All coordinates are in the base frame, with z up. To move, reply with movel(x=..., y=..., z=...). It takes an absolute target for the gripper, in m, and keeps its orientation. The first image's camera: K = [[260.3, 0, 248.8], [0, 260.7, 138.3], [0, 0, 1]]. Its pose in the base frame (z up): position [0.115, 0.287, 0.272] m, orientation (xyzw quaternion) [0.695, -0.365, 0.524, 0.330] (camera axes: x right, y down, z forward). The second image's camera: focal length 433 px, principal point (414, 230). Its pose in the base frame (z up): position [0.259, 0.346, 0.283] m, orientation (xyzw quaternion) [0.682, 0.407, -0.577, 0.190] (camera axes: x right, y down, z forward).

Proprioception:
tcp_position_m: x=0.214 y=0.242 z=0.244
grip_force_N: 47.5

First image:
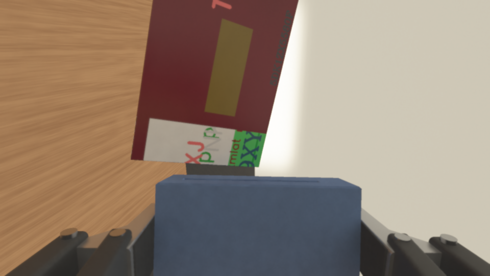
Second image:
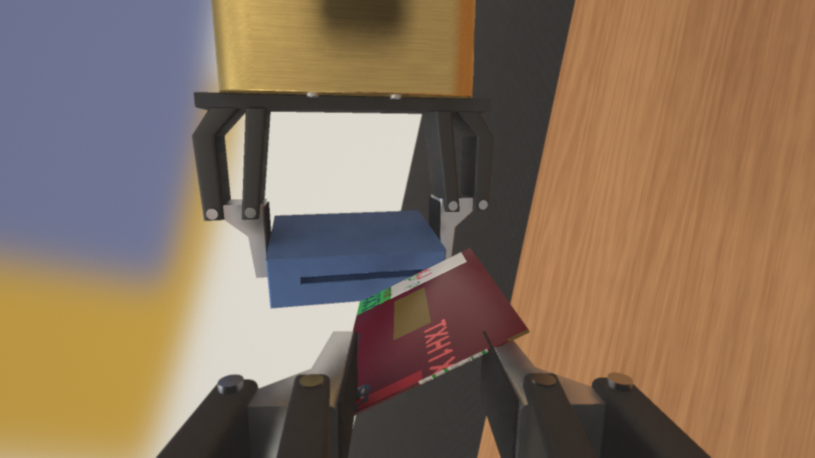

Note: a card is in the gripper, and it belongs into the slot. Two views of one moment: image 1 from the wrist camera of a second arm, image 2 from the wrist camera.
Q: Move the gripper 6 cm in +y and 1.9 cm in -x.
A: movel(x=0.195, y=0.302, z=0.244)
